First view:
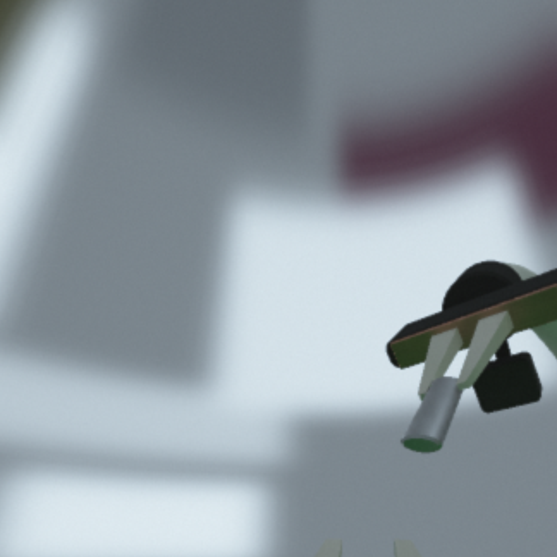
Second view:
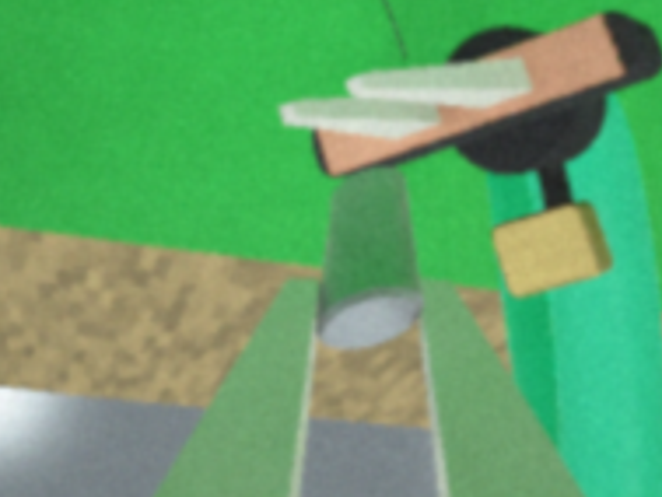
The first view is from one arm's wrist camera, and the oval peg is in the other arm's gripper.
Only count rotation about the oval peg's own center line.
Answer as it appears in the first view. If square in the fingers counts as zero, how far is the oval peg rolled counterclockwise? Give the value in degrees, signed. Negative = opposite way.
-19.2
